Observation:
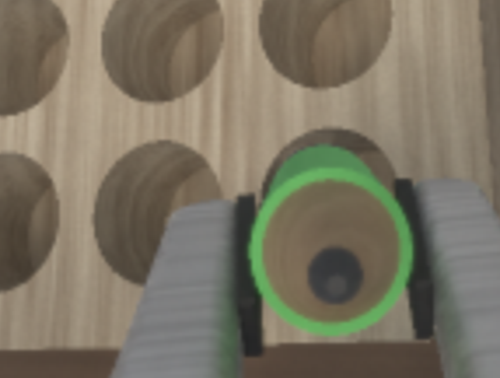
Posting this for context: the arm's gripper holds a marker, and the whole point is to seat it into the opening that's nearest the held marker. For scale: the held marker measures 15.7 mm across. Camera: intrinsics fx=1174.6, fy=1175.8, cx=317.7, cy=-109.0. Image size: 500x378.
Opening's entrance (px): [329, 202]
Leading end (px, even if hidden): [323, 196]
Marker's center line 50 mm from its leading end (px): [328, 233]
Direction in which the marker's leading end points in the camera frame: [-0.01, 0.17, 0.98]
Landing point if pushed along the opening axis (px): [337, 201]

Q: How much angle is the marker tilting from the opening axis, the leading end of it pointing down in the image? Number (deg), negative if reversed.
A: -4

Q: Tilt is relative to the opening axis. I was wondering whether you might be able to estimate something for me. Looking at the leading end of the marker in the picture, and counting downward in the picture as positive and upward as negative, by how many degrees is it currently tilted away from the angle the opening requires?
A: -4°

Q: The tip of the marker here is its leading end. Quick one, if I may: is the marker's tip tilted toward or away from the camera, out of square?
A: Away

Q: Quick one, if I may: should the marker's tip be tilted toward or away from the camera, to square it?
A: Toward

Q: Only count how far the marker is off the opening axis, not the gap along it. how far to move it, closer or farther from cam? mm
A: farther, 1.2 mm

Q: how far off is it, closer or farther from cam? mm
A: closer, 1.2 mm

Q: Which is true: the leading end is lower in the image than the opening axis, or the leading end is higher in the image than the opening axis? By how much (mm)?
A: Higher, 0.6 mm
